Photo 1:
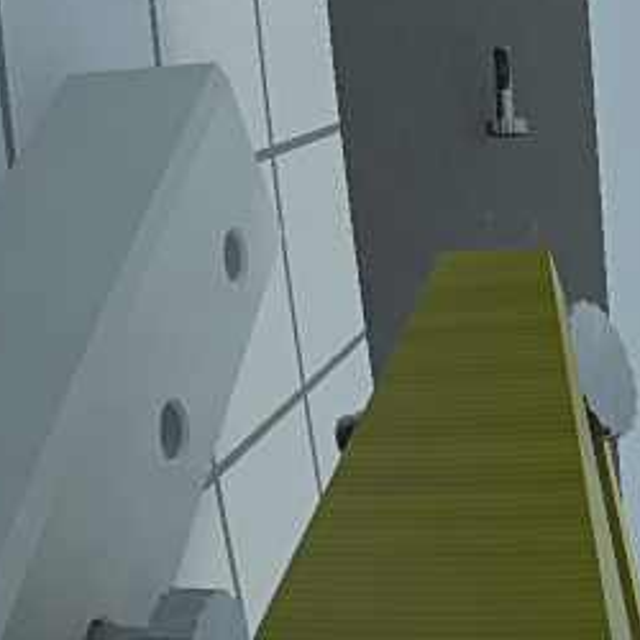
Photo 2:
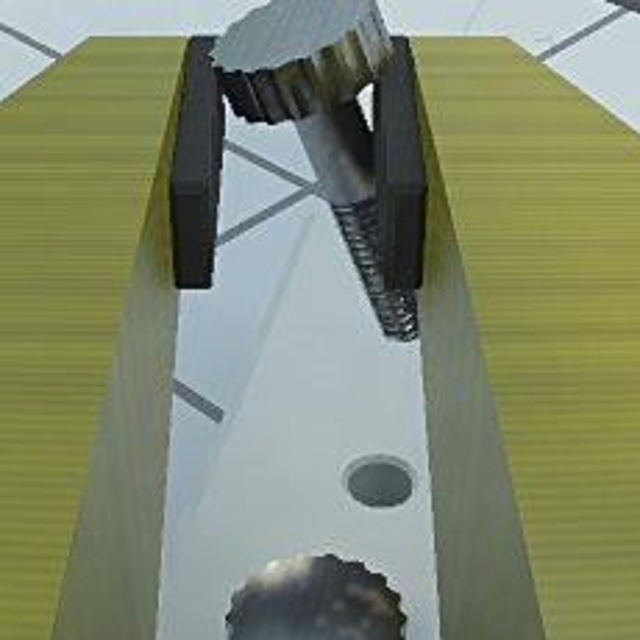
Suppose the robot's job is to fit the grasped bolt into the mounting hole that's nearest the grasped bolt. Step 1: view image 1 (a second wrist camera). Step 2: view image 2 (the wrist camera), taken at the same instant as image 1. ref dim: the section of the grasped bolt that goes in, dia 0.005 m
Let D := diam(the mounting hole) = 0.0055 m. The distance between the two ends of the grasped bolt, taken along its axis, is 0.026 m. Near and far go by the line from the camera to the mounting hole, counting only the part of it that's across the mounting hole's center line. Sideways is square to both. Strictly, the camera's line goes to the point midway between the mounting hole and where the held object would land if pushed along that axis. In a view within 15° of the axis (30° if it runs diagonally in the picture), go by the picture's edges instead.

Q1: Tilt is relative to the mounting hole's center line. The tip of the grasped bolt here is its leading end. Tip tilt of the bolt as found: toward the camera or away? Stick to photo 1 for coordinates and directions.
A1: As found, the tip is tilted 17° away from the camera.
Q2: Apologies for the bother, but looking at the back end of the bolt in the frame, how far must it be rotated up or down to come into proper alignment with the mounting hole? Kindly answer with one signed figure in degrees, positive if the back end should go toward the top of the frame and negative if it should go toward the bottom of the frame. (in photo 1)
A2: -11°
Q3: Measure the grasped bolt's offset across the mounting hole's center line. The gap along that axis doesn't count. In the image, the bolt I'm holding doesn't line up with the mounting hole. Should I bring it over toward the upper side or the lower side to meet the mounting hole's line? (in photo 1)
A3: upper
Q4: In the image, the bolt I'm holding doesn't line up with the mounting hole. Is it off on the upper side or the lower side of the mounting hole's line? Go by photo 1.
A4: lower
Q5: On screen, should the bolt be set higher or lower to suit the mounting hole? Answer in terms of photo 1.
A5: higher
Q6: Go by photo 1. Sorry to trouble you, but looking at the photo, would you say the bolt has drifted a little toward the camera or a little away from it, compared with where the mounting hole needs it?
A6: away
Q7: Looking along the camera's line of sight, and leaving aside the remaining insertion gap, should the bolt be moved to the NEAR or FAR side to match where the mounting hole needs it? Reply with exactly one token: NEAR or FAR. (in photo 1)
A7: NEAR
